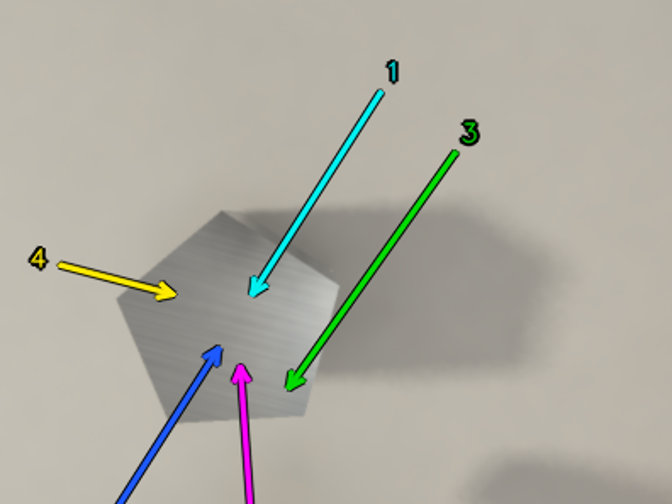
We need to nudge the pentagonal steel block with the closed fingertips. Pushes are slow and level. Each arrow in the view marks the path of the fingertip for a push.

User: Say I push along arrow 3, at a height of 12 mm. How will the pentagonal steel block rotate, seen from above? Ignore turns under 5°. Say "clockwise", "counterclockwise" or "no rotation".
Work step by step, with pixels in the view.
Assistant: The push goes from (455, 152) to (289, 387).
In the view, it goes mostly down.
The center of mass is at (239, 314). Projected to the push's height, it's at (242, 310).
The push's line passes right of the center of mass.
Pushing down, right of the center of mass, turns it clockwise.
Answer: clockwise
